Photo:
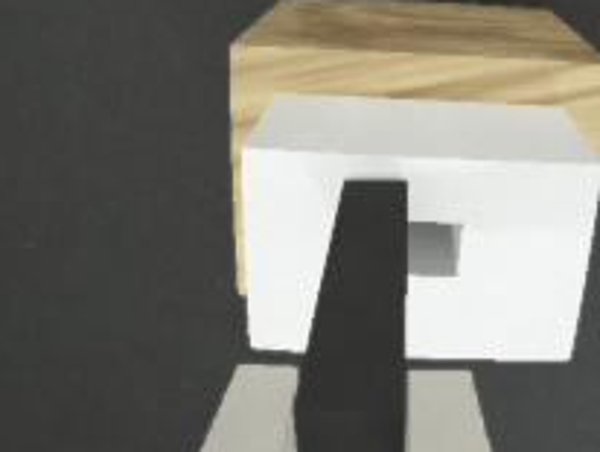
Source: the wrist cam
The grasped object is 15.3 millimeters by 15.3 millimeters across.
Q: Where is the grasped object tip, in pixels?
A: (375, 208)

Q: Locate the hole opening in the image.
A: (429, 249)

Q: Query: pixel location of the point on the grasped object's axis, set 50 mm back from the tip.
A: (363, 323)

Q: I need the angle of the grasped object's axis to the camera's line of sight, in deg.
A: 24.7°

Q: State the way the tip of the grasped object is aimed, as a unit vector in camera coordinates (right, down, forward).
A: [0.00, -0.28, 0.96]

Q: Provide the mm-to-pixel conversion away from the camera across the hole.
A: 3.5

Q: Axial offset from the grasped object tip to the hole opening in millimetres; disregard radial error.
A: 2 mm

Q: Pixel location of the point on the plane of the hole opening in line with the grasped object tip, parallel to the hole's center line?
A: (376, 205)

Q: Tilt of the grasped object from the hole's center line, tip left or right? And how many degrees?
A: right, 0.4°

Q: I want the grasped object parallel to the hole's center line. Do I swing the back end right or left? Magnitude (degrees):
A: right, 0.4°

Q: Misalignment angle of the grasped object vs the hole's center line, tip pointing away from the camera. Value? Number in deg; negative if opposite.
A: 0.3

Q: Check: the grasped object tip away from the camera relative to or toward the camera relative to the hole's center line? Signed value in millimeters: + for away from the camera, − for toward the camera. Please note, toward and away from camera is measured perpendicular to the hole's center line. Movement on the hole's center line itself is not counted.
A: -12

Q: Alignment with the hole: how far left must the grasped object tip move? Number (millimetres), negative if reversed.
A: -13

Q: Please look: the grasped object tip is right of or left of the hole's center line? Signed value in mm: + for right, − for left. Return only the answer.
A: -13

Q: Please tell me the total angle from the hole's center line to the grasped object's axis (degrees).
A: 0.5°
